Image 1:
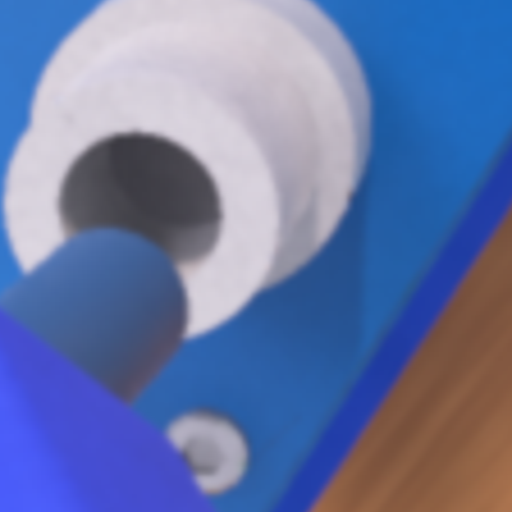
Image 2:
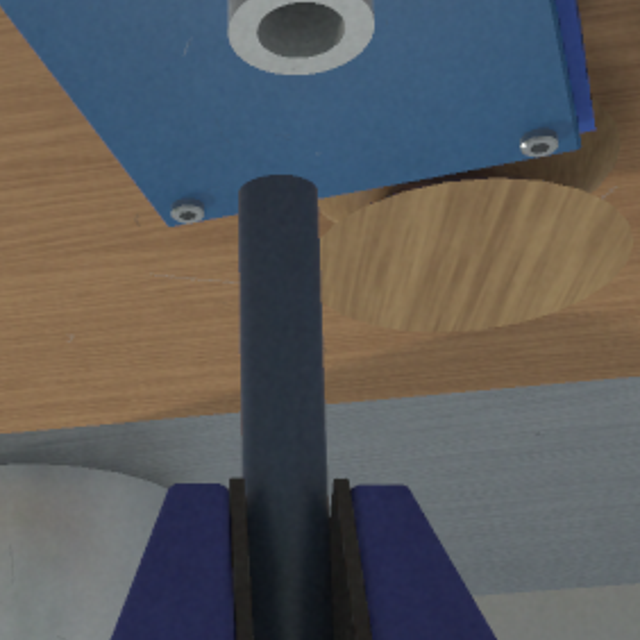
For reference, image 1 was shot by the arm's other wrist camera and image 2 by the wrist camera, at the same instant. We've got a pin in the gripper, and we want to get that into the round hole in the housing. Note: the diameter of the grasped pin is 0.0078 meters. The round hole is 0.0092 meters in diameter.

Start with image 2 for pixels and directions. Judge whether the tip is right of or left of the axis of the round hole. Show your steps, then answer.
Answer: Tip at [277, 193], round hole at [300, 30]
Gap along the axis ≈ 20.1 mm
Pushed straight in, it lands at [272, 25]
Its miss has a component of 27.9 px left
Scale that way ≈ 9.71 px/mm
Offset = 27.9 / 9.71 = 2.9 mm
Final answer: left

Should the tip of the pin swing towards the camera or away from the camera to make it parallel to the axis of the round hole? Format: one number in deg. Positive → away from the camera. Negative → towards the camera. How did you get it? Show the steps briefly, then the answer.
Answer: If it were straight, the pin would be seen about 59° from end-on
It's seen about 62° from end-on
Its back end leans 62 - 59 = 3° away from the camera, so its tip points towards the camera
Final answer: 3

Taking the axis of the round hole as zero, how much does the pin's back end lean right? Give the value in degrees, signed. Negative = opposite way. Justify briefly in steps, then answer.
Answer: Tip at [277, 193]
30 mm back along its center line: [285, 490]
If it were straight, that would be at [286, 484]
The difference has a component of 1.6 px left
At about 11.19 px/mm, that's 1.6 / 11.19 = 0.1 mm
Its back end leans asin(0.1 / 30) = 0° that way
Final answer: 0

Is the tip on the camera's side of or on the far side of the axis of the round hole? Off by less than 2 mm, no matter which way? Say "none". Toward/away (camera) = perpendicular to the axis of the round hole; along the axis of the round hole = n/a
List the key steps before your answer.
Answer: Image 2: tip at [277, 193], round hole at [300, 30]
Image 1: tip at [110, 306], round hole at [139, 211]
Let g be the gap along the axis, d the offset away from image 2's camera, and s the offset to the right in image 2
s ≈ -2.9 mm
In image 2 it looks 15.2 mm out along the axis: 0.79 g + 0.61 d + 0.01 s = 15.2
In image 1 it looks 1.7 mm across the axis (right is positive): -0.99 d - 0.16 s = 1.7
Solving: g = 20.2 mm, d = -1.2 mm
Final answer: none
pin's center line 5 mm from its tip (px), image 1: [83, 332]
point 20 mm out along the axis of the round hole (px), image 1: [53, 323]
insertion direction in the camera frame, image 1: [0.37, -0.28, 0.89]
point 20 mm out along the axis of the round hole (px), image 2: [307, 197]
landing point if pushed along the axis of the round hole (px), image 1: [192, 193]
